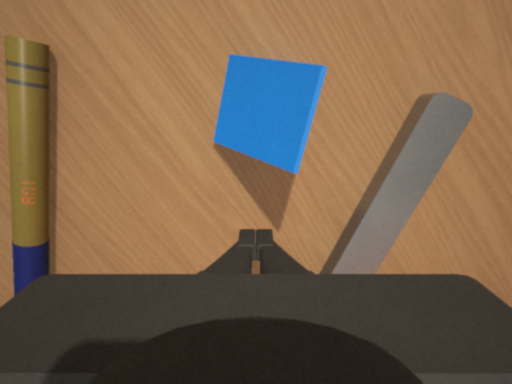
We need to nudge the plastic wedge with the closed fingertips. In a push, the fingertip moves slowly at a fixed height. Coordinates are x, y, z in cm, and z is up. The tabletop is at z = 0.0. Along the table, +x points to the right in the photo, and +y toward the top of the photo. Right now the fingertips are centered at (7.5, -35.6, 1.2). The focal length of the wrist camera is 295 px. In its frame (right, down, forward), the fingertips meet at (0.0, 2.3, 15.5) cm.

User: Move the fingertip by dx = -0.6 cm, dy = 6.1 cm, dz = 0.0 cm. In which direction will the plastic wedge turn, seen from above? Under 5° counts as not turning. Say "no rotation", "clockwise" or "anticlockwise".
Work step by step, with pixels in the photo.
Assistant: The push goes from (255, 236) to (242, 117).
In the photo, it goes mostly up.
The center of mass is at (272, 112).
The push's line passes left of the center of mass.
Pushing up, left of the center of mass, turns it clockwise.
Answer: clockwise

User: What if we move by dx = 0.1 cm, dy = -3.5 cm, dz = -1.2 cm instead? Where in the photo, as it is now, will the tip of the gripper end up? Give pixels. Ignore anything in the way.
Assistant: (257, 280)
